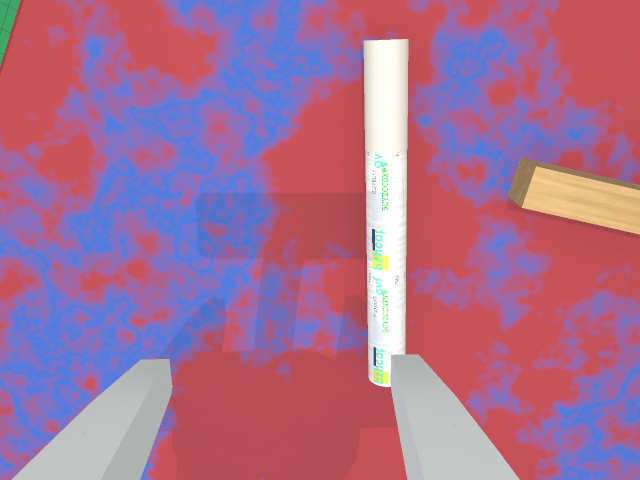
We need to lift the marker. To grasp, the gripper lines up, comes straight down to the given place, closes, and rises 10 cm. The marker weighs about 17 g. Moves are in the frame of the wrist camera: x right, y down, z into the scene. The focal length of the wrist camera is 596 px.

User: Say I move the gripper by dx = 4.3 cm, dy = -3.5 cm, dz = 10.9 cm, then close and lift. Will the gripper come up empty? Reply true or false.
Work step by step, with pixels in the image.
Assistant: Open fingertips: (344, 225) and (464, 223)
Their height above the table: 0.8 cm
Way in: clear.
The fingers overlap it by 0.9 cm from their tips.
Width at the pads: 1.6 cm
Once gripped, the pads press on it head-on.
Weight: about 17 g
Center of mass: (386, 223), 0.1 cm horizontally from the middle of where it's gripped
The pads can hold that.
Answer: false
